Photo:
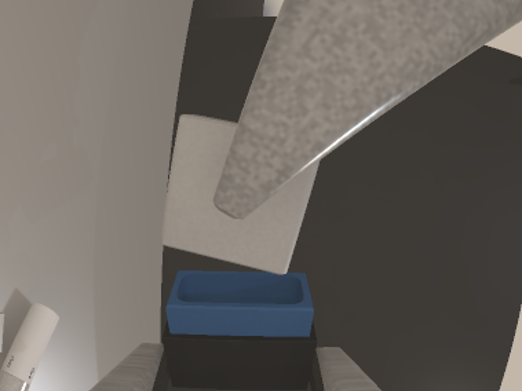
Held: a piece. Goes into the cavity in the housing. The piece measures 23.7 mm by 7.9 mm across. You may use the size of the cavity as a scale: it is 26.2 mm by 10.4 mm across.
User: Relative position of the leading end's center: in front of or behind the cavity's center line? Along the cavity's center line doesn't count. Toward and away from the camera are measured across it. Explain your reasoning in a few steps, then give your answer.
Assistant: Leading end at [225, 252], cavity at [240, 287]
Gap along the axis ≈ 10.1 mm
Pushed straight in, it lands at [226, 295]
Its miss has a component of 7.9 px toward the viewer
Scale that way ≈ 2.86 px/mm
Offset = 7.9 / 2.86 = 2.8 mm
Final answer: In front

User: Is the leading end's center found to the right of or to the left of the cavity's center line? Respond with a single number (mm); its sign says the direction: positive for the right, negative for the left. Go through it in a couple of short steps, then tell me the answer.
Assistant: Leading end at [225, 252], cavity at [240, 287]
Gap along the axis ≈ 10.1 mm
Pushed straight in, it lands at [226, 295]
Its miss has a component of 14.5 px to the left
Scale that way ≈ 4.85 px/mm
Offset = 14.5 / 4.85 = 3.0 mm
Final answer: -3.0

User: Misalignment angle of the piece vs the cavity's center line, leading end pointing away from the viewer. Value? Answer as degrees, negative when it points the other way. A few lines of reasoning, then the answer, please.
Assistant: Leading end at [225, 252]
10 mm back along its center line: [236, 201]
If it were straight, that would be at [224, 202]
The difference has a component of 1.8 px away from the viewer
At about 2.03 px/mm, that's 1.8 / 2.03 = 0.9 mm
Its back end leans asin(0.9 / 10) = 5° that way, so its leading end points toward the viewer
Final answer: -5

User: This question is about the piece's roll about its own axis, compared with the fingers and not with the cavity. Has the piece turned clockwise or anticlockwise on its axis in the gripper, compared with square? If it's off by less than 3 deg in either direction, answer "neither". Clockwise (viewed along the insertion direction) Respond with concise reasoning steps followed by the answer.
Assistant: Across its leading end, its midline runs from [167, 238] to [284, 267]
Square in the fingers, that would run from [165, 240] to [284, 264]
So it's rolled about 7° clockwise
Final answer: Clockwise

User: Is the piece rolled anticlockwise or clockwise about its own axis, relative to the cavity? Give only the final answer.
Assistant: Clockwise

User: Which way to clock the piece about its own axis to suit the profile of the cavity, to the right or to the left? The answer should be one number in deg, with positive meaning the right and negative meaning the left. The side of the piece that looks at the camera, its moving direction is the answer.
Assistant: 7

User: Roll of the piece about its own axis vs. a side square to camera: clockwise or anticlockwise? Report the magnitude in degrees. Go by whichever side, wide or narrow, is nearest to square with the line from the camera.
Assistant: Clockwise, 6 deg

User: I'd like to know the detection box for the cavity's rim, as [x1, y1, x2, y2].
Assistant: [177, 273, 303, 304]

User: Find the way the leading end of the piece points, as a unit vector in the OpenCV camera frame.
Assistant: [-0.22, 0.86, 0.46]

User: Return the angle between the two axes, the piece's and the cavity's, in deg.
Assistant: 13 deg
